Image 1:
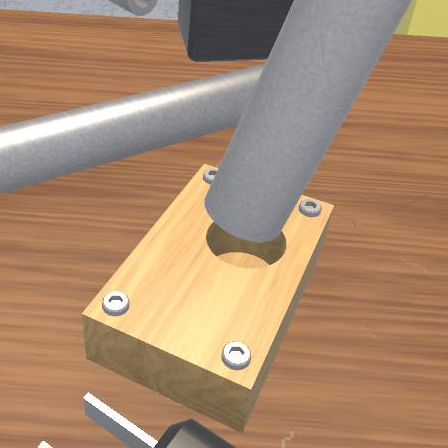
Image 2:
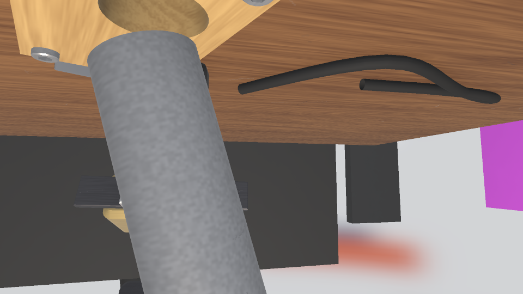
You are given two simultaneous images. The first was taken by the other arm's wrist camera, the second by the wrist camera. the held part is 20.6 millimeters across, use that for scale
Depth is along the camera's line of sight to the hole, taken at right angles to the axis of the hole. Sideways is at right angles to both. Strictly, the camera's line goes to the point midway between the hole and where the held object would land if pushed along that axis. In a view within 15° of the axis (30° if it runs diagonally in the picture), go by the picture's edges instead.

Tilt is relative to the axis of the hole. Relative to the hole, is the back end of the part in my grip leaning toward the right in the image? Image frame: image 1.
Yes
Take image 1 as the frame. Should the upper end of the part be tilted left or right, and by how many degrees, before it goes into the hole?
Left, 15.7 degrees
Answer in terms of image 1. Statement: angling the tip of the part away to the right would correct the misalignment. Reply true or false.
true
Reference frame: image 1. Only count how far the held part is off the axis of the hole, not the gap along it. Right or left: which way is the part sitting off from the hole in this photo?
left
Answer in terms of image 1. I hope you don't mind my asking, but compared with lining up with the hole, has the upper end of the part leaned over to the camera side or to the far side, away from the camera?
Far side
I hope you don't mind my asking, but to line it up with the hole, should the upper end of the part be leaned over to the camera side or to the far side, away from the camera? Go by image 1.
Camera side
